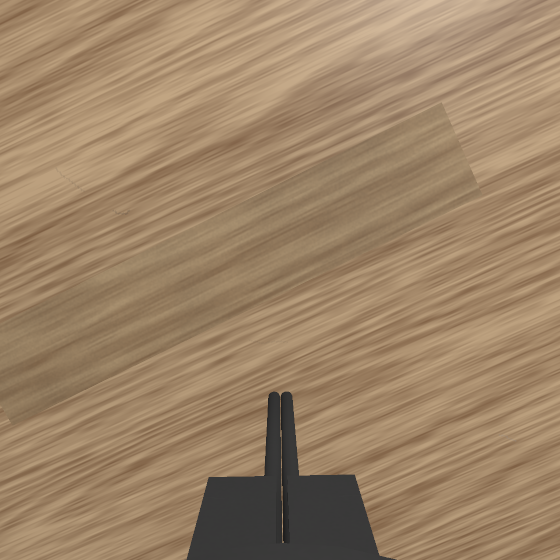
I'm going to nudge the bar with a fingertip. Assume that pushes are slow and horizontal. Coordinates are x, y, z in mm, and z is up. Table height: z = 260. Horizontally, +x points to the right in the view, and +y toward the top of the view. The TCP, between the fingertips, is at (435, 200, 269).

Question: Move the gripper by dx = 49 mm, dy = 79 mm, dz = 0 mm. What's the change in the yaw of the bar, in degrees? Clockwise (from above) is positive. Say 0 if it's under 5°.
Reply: -11

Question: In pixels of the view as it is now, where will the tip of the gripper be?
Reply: (441, 173)

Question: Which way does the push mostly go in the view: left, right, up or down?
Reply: up

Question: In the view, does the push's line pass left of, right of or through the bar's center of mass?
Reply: Right of it

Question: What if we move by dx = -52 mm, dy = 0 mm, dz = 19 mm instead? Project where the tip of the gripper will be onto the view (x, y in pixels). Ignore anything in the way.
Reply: (101, 448)

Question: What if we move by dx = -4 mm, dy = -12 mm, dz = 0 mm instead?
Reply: (269, 456)
